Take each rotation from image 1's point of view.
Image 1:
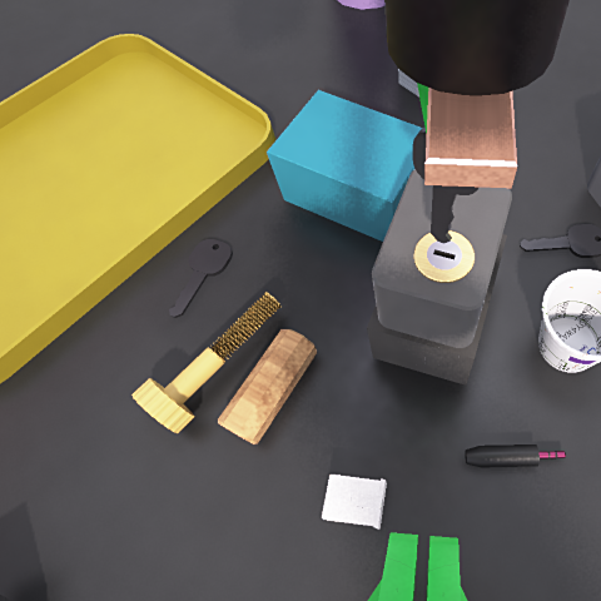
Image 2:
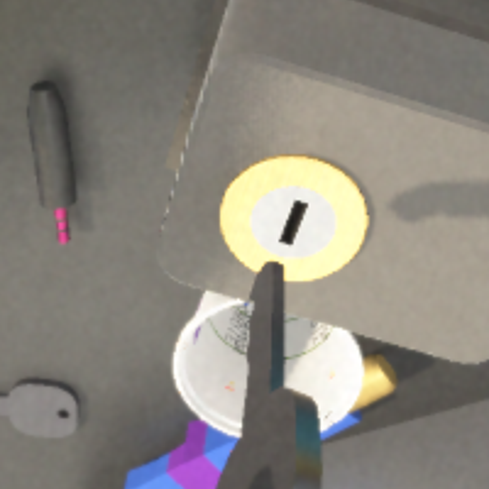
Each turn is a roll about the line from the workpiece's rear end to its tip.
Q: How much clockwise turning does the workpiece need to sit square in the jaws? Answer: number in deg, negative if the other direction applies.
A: -24
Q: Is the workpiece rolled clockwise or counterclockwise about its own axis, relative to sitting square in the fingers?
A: clockwise
